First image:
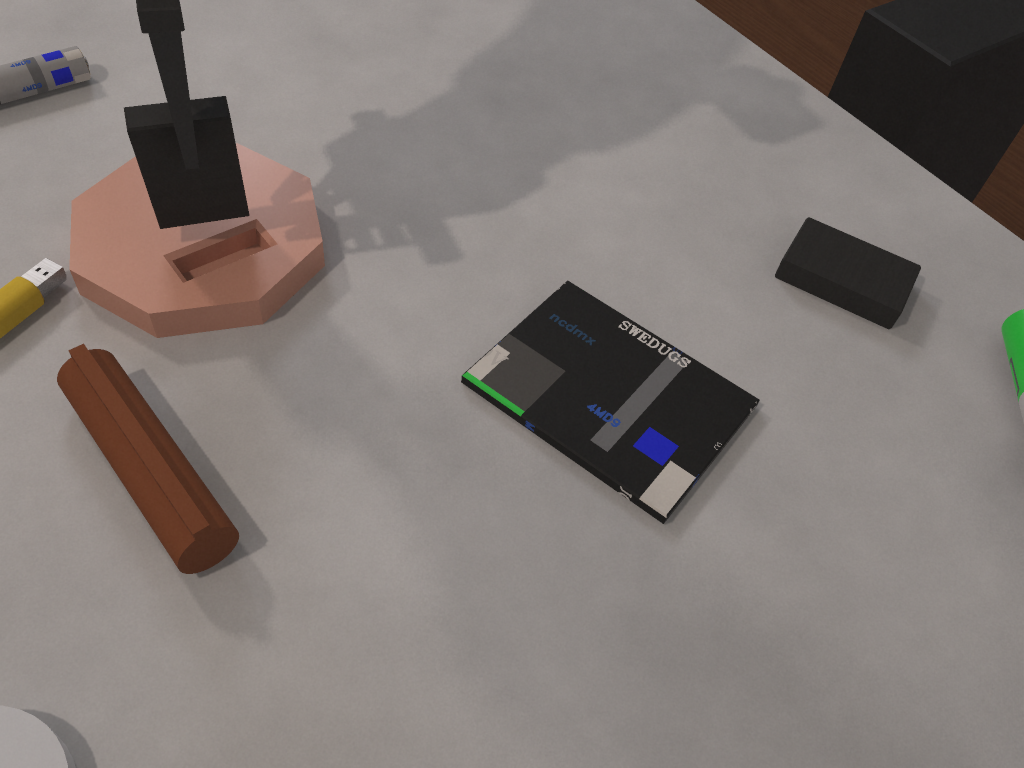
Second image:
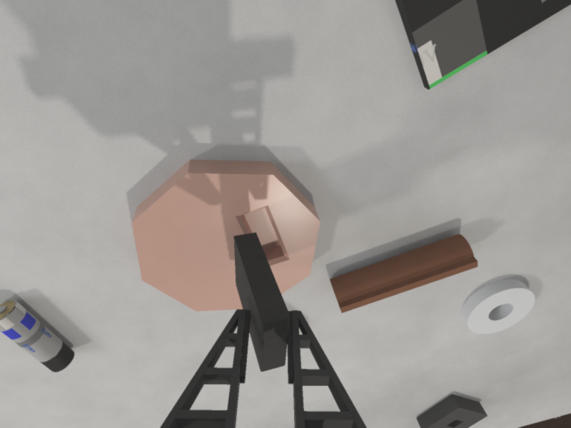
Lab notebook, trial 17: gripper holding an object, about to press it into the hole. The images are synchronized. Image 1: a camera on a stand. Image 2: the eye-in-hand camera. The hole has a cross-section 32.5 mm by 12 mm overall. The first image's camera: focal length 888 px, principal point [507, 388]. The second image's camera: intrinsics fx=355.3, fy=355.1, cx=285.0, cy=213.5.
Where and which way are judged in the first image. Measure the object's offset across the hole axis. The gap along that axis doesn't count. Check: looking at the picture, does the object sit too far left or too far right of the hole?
Too far left

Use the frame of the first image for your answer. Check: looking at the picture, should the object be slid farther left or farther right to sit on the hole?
Farther right

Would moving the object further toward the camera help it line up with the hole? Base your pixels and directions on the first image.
Yes

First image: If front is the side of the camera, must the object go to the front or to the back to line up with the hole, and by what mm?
To the front, 10 mm.

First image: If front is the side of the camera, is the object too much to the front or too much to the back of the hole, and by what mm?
Too much to the back, 10 mm.

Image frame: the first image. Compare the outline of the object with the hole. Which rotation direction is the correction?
Counterclockwise

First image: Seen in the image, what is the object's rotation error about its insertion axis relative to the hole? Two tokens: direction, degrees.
clockwise 19

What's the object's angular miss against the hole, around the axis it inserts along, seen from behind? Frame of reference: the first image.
19 degrees clockwise

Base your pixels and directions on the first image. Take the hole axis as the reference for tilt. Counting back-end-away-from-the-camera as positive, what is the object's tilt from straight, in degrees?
-10 degrees

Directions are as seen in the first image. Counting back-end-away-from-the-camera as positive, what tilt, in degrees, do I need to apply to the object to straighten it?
10 degrees

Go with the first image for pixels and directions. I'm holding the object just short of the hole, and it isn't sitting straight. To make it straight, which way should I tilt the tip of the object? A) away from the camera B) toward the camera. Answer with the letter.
B
